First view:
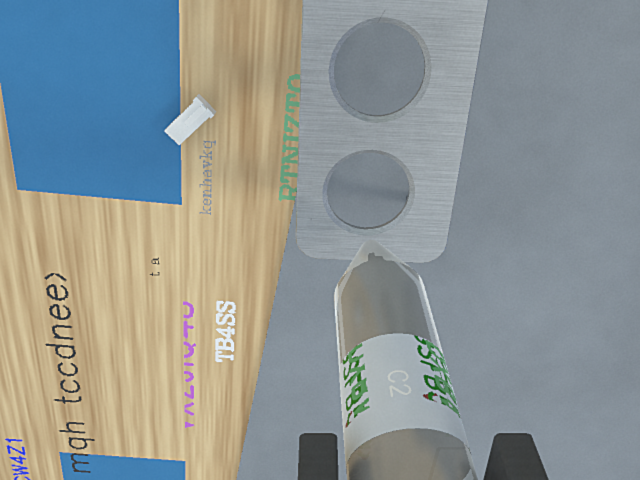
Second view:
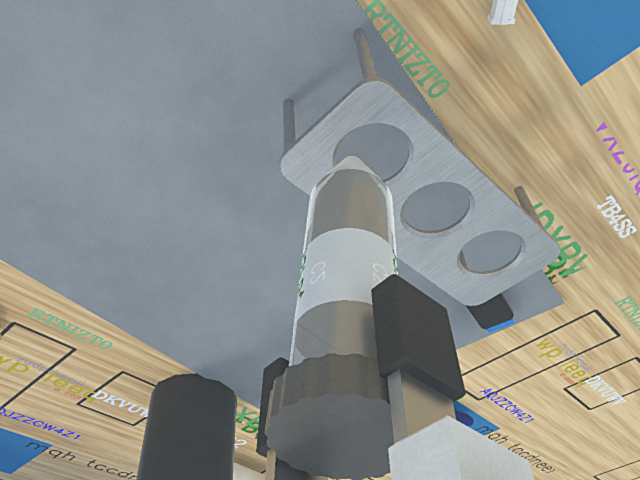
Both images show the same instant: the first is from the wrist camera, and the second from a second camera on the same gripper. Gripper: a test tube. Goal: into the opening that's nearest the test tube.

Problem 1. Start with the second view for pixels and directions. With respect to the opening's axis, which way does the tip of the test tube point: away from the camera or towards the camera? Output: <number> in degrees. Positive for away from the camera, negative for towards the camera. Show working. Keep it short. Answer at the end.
Tip at [351, 163]
50 mm back along its center line: [349, 258]
If it were straight, that would be at [369, 266]
The difference has a component of 10.9 px towards the camera
At about 2.39 px/mm, that's 10.9 / 2.39 = 4.6 mm
Its rear end leans asin(4.6 / 50) = 5° that way, so its tip points away from the camera
Answer: +5
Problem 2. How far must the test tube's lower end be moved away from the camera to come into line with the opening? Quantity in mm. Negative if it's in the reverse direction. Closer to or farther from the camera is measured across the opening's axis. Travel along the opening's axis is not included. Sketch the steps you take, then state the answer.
The second view: tip at [351, 163], opening at [373, 158]
The first view: tip at [371, 248], opening at [368, 194]
Let g be the gap along the axis, d the offset away from the second view's camera, and s the offset to the right in the second view
s ≈ -8.0 mm
In the second view it looks 0.1 mm out along the axis: 0.6 g + 0.8 d + 0.02 s = 0.1
In the first view it looks 17.5 mm out along the axis: 0.4 g - 0.6 d - 0.69 s = 17.5
Solving: g = 14.3 mm, d = -10.4 mm
Answer: +10.4
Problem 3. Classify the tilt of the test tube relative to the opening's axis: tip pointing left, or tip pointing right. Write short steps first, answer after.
Tip at [351, 163]
50 mm back along its center line: [349, 258]
If it were straight, that would be at [369, 266]
The difference has a component of 17.4 px left
At about 3.48 px/mm, that's 17.4 / 3.48 = 5.0 mm
Its rear end leans asin(5.0 / 50) = 6° that way, so its tip points right
Answer: right
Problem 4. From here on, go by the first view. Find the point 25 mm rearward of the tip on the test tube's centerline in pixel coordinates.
[379, 298]
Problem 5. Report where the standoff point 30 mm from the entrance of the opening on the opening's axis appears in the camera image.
[376, 234]
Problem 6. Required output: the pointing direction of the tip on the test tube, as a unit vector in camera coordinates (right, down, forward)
[-0.03, -0.58, 0.82]
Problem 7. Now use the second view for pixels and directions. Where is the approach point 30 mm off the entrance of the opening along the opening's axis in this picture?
[384, 209]
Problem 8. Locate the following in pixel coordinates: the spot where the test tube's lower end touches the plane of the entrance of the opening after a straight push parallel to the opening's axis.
[348, 140]
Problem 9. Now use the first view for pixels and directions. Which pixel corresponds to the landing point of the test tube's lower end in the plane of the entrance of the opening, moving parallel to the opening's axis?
[367, 228]
